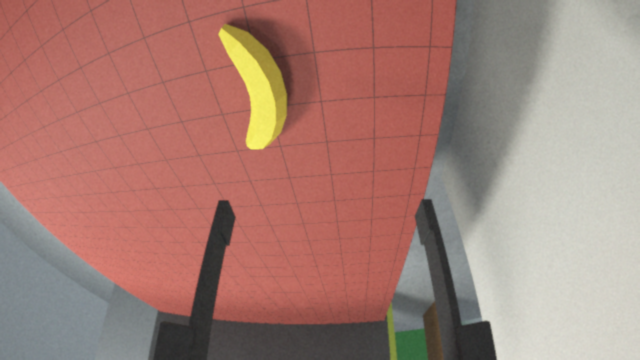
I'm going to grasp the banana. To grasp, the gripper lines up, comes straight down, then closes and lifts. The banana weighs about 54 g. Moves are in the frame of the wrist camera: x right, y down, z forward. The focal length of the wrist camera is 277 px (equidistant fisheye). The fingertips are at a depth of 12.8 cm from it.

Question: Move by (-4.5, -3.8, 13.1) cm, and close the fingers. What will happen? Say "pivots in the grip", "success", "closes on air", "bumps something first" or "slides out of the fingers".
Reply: closes on air

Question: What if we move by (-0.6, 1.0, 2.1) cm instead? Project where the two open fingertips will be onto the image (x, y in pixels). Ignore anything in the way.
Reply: (234, 221) and (393, 221)

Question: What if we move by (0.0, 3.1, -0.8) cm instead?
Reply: (230, 274) and (419, 274)

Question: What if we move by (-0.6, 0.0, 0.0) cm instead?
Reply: (220, 208) and (405, 207)

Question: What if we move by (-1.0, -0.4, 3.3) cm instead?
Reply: (233, 195) and (382, 195)

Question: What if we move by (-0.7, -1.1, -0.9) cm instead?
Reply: (212, 186) and (410, 185)

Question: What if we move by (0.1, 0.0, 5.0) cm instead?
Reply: (257, 200) and (393, 200)

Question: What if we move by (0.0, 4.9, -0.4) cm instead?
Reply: (235, 306) and (414, 305)

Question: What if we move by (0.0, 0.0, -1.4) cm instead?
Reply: (222, 211) and (428, 210)
